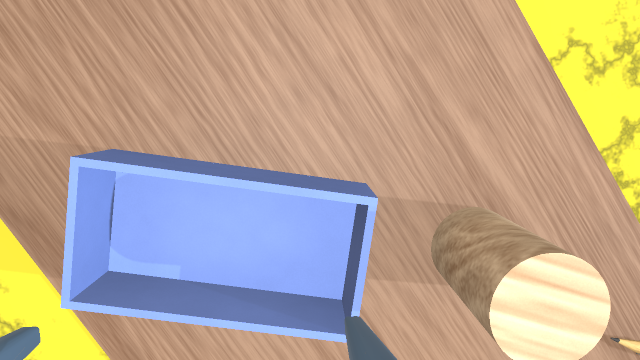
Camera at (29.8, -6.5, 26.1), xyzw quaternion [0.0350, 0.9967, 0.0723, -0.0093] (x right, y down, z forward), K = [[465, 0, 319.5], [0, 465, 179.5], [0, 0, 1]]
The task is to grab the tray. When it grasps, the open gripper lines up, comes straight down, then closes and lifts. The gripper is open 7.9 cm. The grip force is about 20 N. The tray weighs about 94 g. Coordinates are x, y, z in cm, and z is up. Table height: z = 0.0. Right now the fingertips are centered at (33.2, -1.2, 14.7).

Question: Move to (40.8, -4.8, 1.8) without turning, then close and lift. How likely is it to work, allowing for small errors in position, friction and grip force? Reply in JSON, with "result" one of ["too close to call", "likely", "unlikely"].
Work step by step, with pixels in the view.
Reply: Open fingertips: (22, 163) and (175, 159)
Their height above the table: 1.8 cm
Way in: a finger hits the tray at (160, 170).
Answer: {"result": "unlikely"}
